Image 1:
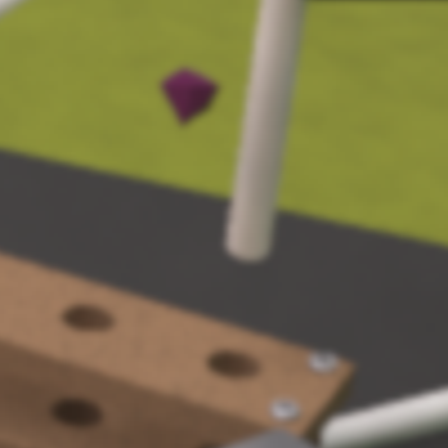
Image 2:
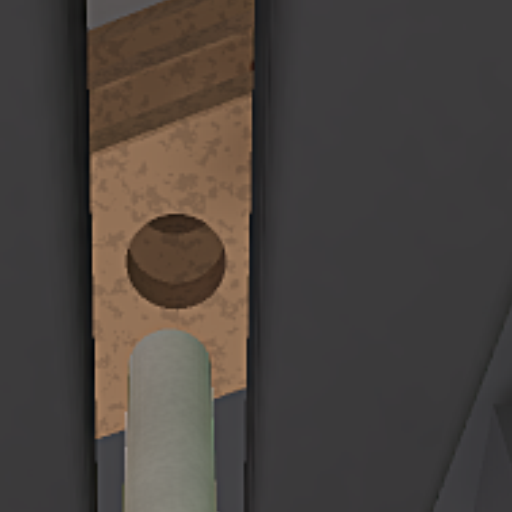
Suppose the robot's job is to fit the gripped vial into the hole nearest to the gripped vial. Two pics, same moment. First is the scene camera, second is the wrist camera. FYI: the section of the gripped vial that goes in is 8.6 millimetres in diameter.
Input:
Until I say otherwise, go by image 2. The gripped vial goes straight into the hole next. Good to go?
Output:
Yes. It's lined up and straight, so slide it straight in.
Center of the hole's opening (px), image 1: (233, 364)
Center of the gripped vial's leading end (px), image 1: (247, 250)
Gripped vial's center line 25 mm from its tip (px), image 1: (264, 139)
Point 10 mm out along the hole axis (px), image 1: (240, 322)
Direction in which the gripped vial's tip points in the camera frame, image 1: [-0.11, 0.90, 0.41]
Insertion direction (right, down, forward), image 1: [-0.11, 0.90, 0.41]
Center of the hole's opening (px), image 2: (176, 262)
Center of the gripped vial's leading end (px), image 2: (169, 363)
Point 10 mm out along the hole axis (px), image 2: (176, 297)
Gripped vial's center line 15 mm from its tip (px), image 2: (169, 430)
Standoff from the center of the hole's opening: 2.64 cm
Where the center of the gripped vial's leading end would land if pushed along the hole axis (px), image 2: (169, 263)
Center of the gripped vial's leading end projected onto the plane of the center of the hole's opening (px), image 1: (230, 363)
